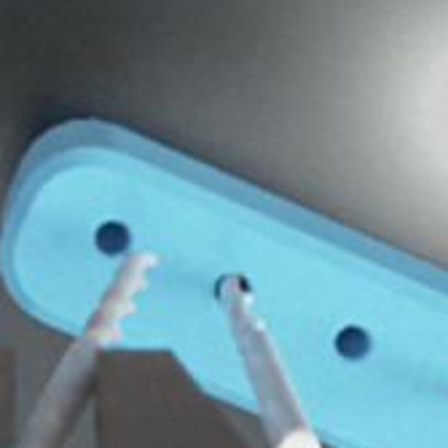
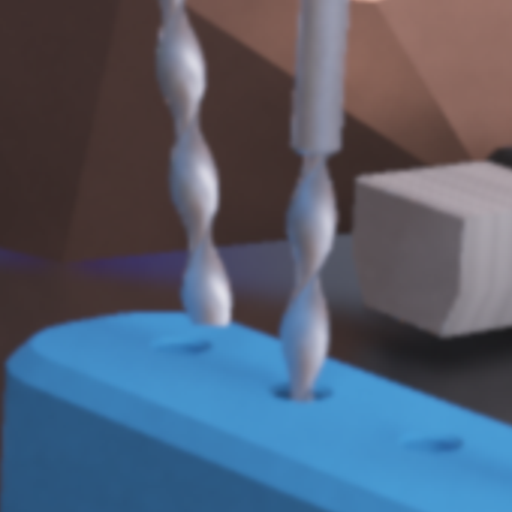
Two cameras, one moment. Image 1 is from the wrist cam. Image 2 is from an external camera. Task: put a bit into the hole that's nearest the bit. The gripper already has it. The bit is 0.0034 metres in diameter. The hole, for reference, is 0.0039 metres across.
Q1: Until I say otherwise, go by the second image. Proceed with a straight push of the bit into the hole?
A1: No. Swing the bit's tail end 9° to the right and 5° nearer to the camera, pivoting on its leading end. Move the bit 2.0 mm to the left and 2.6 mm further from the camera. Then slide it straight in.
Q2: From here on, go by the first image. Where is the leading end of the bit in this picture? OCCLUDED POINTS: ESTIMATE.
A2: (141, 257)
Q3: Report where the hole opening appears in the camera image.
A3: (111, 239)
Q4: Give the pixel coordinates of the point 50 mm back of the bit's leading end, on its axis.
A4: (50, 427)
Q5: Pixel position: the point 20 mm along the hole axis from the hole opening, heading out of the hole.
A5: (119, 292)
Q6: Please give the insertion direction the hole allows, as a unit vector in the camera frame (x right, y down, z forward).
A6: [0.01, -0.18, 0.98]
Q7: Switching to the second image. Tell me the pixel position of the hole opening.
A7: (180, 345)
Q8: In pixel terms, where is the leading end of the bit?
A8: (209, 323)
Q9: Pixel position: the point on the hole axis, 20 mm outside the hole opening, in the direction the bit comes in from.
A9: (194, 85)
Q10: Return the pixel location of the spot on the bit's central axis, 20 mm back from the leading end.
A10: (178, 58)
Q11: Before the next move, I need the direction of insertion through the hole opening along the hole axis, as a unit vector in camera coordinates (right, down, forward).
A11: [-0.09, 0.98, 0.15]
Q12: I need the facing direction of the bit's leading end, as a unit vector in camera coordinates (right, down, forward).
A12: [0.09, 0.99, 0.10]
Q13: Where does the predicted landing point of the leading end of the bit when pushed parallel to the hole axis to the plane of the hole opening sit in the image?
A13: (207, 356)
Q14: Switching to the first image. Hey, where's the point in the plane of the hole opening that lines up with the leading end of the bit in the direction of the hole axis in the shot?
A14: (139, 251)
